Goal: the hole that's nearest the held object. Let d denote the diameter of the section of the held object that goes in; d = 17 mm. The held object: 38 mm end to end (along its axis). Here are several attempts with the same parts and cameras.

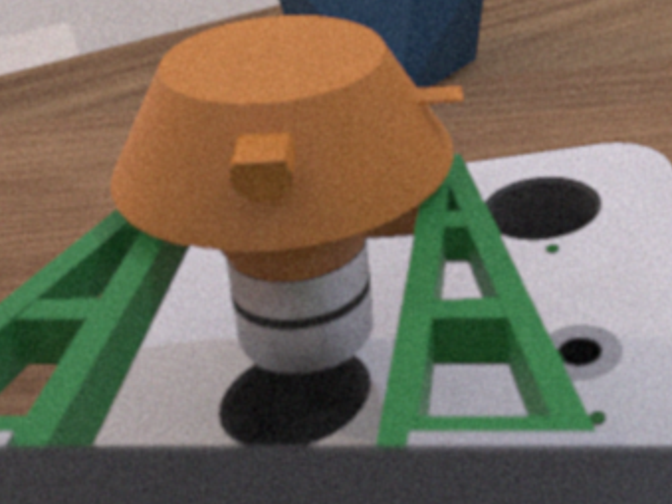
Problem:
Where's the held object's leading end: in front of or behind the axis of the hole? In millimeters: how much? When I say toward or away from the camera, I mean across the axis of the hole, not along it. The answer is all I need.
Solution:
behind, 4 mm
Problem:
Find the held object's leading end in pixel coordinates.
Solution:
(307, 331)
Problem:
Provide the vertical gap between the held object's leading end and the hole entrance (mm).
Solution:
6 mm

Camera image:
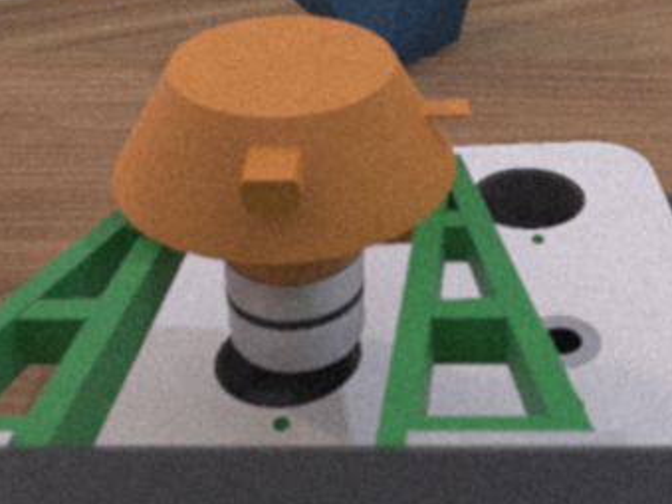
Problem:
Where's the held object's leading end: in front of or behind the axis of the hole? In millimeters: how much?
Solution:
in front, 1 mm
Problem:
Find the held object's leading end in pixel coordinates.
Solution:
(298, 327)
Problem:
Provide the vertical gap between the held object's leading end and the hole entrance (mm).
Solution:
5 mm

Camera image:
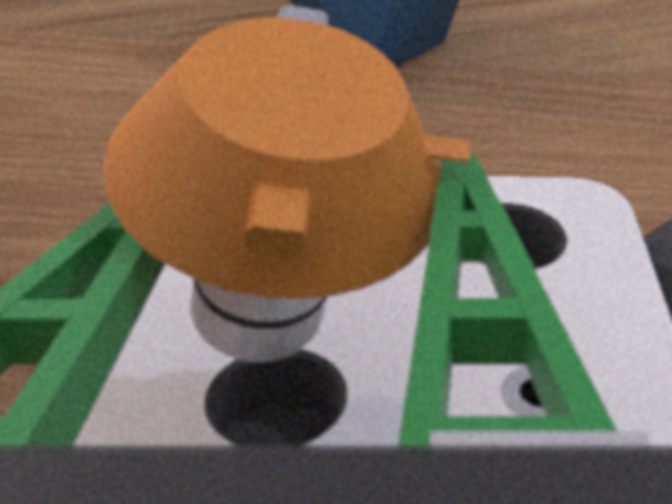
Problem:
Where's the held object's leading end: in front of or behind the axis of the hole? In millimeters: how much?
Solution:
behind, 2 mm
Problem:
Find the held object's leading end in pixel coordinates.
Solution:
(257, 311)
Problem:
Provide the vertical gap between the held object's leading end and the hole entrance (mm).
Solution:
13 mm

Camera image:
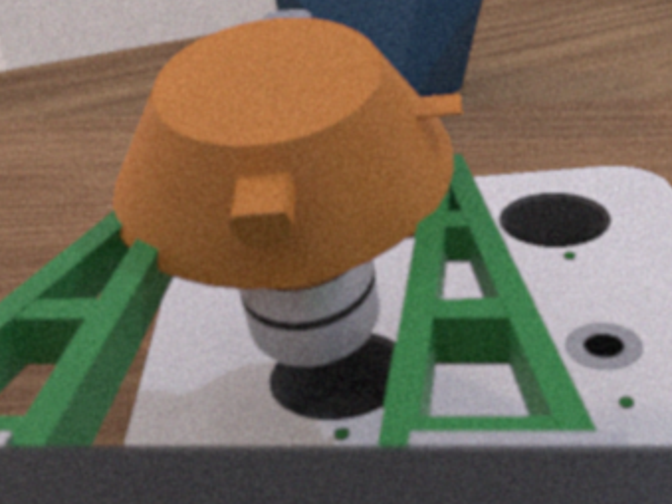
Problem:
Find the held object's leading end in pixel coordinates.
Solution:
(315, 317)
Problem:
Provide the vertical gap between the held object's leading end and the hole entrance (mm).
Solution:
9 mm

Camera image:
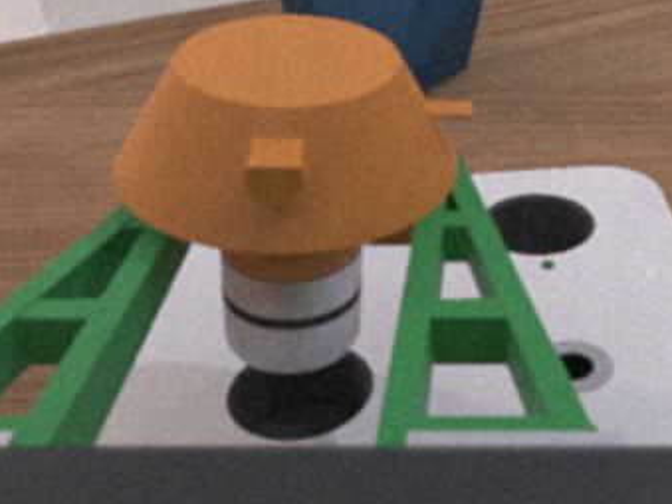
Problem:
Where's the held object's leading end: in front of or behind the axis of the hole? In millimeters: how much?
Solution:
0 mm
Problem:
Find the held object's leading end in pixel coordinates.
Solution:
(293, 330)
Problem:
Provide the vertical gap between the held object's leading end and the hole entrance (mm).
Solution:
9 mm

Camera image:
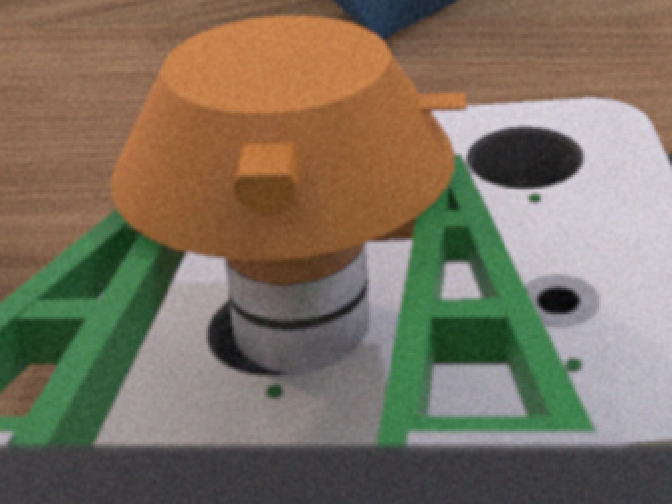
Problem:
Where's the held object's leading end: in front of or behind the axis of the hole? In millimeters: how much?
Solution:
in front, 2 mm
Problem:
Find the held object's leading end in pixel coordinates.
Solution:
(303, 328)
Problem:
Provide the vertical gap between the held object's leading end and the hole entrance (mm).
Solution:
0 mm

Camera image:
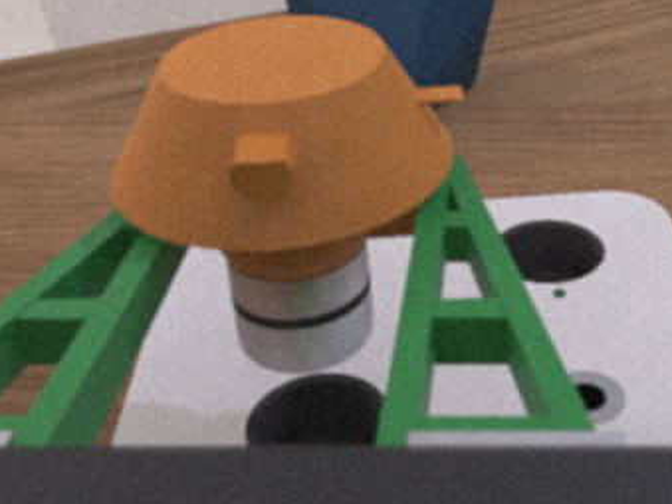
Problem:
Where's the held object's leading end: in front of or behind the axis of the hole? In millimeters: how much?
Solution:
0 mm
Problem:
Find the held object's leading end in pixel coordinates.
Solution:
(307, 331)
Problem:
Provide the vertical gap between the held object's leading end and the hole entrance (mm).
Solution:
15 mm

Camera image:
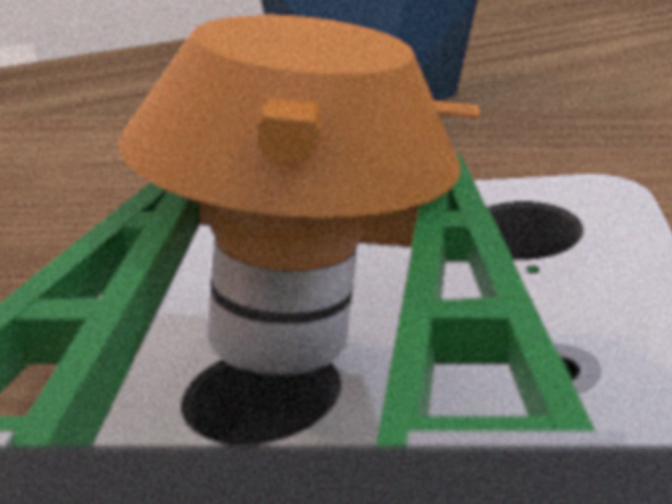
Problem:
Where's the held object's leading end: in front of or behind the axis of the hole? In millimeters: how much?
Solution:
behind, 4 mm
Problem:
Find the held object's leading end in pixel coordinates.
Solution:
(277, 339)
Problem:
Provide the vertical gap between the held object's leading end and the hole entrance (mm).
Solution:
4 mm
